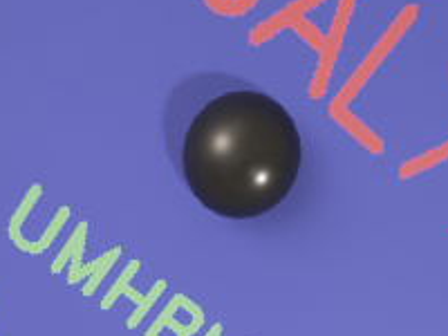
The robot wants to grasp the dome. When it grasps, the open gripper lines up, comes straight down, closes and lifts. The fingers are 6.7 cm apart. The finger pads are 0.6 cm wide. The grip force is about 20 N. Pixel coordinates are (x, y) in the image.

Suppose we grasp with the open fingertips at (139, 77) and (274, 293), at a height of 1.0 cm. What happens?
It slips out as the fingers close.
